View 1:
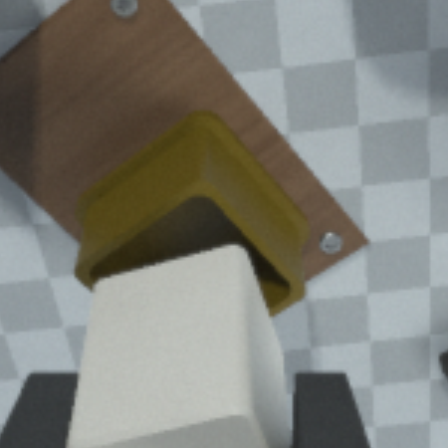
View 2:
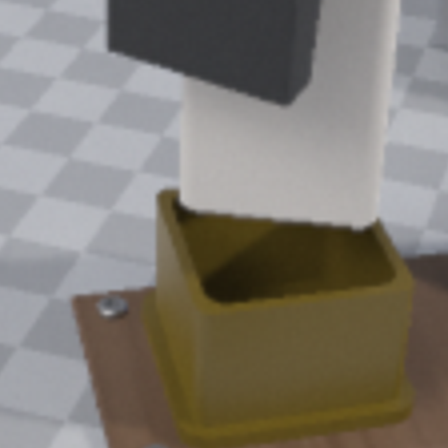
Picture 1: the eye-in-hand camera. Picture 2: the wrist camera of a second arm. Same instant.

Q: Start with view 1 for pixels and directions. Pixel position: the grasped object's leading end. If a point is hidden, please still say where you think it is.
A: [191, 320]
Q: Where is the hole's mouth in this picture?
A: [191, 282]
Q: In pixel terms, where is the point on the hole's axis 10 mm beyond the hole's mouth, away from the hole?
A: [189, 318]
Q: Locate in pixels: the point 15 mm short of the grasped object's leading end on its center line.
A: [188, 383]
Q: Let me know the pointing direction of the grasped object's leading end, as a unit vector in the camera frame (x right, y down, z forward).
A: [-0.02, -0.60, 0.80]
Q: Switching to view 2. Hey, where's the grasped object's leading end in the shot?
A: [286, 170]
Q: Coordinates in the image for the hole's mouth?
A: [281, 237]
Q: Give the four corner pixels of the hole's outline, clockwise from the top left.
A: [167, 194], [345, 176], [402, 283], [208, 306]
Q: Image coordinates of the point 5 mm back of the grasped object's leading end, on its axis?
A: [288, 136]
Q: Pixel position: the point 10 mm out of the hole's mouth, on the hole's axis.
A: [285, 173]
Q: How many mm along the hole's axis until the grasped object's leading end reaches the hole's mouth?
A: 10.7 mm
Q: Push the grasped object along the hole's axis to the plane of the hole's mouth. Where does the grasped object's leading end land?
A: [282, 238]
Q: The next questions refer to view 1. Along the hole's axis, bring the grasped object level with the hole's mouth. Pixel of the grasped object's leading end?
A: [192, 281]
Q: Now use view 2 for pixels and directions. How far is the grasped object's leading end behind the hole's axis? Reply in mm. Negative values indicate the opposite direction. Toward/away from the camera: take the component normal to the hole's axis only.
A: -0.3
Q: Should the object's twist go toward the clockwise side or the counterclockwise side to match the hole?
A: counterclockwise
